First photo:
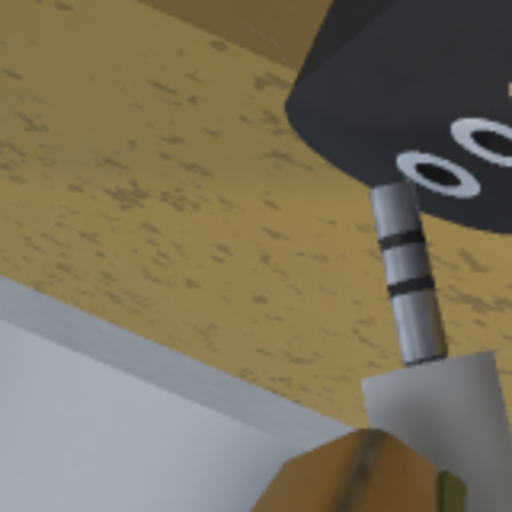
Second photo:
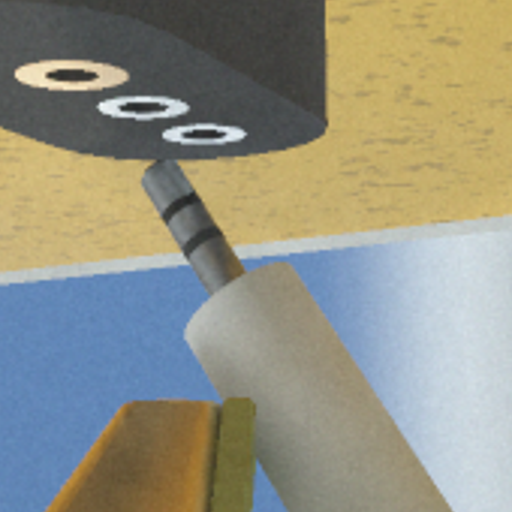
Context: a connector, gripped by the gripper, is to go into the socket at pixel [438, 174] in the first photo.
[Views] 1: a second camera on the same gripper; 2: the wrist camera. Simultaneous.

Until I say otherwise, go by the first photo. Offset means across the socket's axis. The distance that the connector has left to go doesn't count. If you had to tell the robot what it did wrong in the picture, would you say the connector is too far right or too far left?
I'd say it's too far left.
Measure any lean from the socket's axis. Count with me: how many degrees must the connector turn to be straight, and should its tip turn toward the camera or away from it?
9 degrees, away from the camera.
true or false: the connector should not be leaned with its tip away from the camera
false
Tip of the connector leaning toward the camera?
Yes
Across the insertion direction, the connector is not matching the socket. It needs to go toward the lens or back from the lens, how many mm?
Back from the lens, 2.3 mm.
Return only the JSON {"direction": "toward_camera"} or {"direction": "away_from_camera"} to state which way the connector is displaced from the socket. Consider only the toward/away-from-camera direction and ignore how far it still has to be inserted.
{"direction": "toward_camera"}
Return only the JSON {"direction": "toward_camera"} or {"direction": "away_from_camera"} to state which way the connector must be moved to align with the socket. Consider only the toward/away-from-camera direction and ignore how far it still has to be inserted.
{"direction": "away_from_camera"}
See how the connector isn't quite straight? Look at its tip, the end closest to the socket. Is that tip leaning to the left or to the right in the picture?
Left
